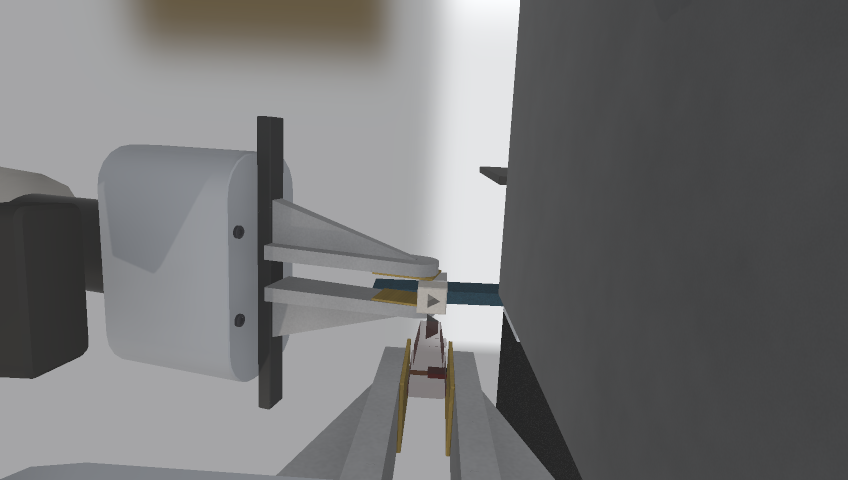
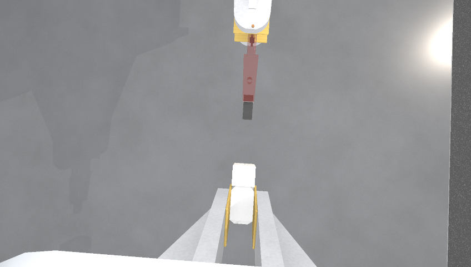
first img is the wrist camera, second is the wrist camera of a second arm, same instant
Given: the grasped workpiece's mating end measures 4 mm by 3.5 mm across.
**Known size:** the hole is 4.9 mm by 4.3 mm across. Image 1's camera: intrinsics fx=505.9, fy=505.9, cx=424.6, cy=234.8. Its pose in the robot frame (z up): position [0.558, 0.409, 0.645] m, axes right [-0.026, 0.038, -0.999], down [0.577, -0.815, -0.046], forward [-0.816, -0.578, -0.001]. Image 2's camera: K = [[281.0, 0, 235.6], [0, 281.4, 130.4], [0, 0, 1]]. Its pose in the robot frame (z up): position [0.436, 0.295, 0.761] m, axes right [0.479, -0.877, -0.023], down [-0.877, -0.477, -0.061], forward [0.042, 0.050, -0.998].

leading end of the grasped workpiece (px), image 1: (430, 320)
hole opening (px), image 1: (431, 301)
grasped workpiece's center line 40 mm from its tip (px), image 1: (427, 380)
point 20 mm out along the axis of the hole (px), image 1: (430, 321)
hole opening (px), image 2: (244, 164)
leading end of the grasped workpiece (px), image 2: (247, 119)
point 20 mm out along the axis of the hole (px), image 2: (247, 117)
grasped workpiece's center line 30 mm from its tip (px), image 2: (251, 49)
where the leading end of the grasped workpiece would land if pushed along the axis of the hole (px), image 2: (244, 164)
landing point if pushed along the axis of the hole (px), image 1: (431, 301)
